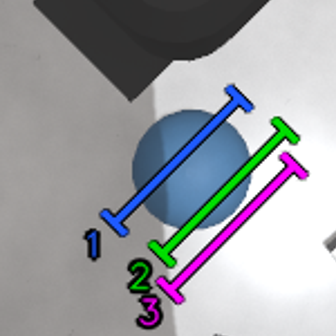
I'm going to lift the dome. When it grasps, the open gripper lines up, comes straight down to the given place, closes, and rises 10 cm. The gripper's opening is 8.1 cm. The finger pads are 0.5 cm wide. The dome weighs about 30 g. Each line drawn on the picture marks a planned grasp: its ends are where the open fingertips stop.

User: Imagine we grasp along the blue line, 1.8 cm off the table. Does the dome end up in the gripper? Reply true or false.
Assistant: false
